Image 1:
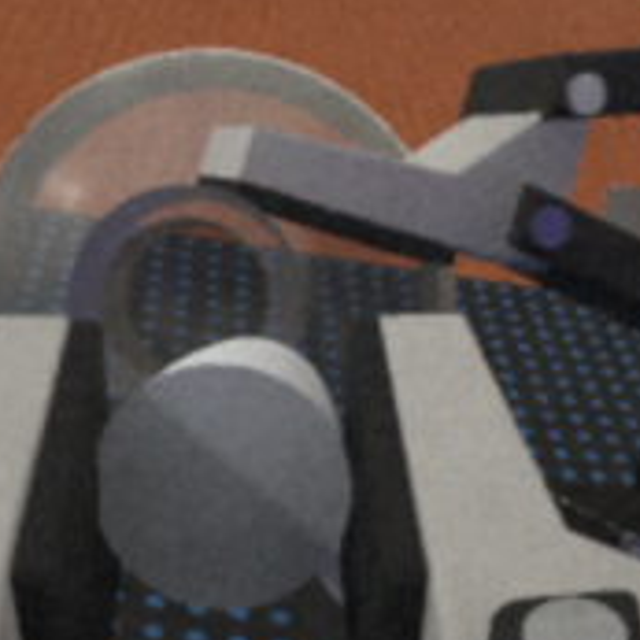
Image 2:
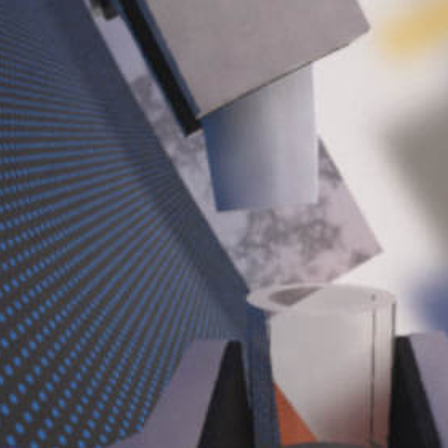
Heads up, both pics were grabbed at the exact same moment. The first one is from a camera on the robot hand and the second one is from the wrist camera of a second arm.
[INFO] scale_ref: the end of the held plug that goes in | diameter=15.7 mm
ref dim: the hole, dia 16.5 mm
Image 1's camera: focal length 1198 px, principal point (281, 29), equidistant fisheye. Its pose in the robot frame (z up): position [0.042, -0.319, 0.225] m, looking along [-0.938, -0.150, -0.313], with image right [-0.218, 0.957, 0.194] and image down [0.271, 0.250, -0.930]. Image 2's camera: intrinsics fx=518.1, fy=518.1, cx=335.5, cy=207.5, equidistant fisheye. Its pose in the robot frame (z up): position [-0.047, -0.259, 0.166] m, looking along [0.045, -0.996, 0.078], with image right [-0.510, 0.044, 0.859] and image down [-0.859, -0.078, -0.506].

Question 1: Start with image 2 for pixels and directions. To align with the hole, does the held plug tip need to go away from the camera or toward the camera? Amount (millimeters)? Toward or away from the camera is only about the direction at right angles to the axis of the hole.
Away, 8.3 mm
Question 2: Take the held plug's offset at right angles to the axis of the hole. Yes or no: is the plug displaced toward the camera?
Yes
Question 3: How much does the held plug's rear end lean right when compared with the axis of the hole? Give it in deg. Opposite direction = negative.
-5
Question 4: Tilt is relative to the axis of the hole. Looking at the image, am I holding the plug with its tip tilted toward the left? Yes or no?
No
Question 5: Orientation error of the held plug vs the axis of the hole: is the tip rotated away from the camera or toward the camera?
Toward
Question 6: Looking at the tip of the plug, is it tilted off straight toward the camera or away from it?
Toward
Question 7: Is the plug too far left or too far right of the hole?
left
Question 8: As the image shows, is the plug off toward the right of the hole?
No
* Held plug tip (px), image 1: (249, 417)
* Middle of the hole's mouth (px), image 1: (185, 302)
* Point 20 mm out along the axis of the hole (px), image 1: (172, 307)
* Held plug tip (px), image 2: (267, 208)
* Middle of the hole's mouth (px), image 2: (321, 296)
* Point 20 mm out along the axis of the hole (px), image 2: (321, 165)
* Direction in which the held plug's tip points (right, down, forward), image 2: [0.10, 1.00, -0.01]
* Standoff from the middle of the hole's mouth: 13.9 mm
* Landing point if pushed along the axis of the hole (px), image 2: (268, 309)
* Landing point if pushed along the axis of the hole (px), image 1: (250, 401)
